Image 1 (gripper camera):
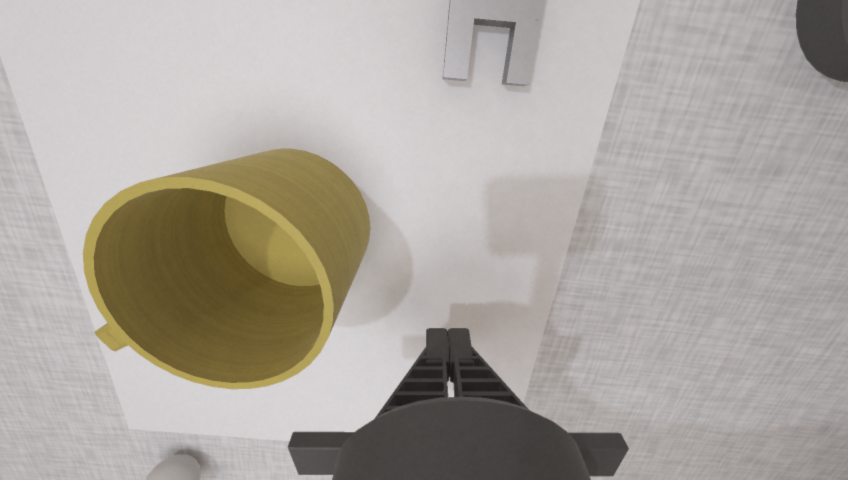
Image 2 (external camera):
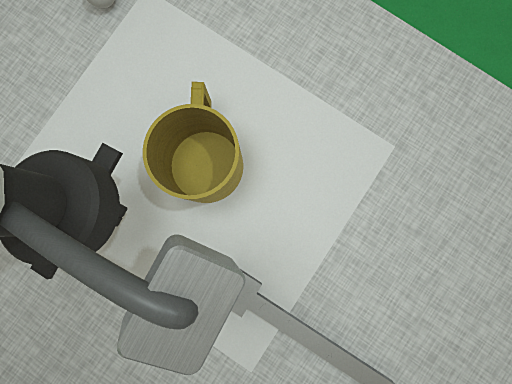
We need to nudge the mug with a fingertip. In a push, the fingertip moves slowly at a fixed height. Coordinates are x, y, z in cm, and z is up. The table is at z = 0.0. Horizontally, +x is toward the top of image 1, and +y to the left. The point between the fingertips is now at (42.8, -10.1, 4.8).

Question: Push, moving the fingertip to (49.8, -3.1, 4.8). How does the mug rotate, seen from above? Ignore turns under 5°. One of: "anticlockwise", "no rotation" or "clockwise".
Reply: anticlockwise

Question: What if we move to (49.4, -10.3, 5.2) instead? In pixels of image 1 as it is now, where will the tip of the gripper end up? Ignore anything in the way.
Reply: (456, 216)
